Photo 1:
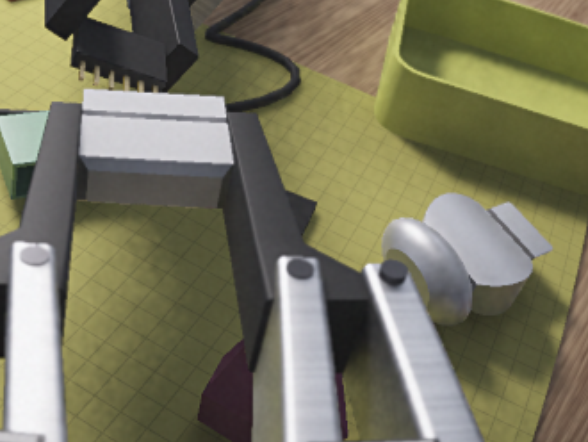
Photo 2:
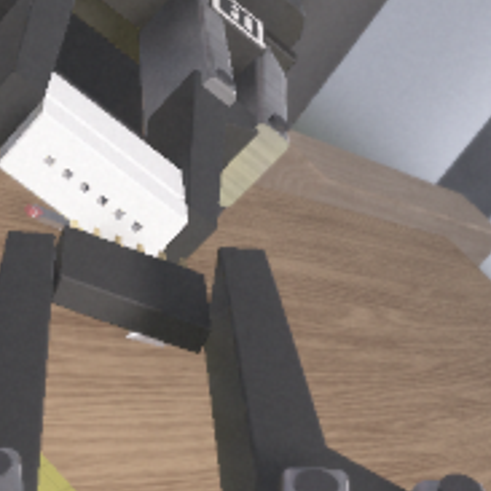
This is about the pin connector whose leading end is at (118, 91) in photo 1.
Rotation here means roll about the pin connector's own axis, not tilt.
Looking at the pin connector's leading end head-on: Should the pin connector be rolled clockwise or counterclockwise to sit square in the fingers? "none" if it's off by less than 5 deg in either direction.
clockwise
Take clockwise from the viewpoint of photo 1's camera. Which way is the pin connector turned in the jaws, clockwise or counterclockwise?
counterclockwise
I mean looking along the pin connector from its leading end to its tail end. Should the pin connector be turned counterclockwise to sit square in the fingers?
no
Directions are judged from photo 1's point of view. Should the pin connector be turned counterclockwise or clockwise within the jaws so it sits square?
clockwise
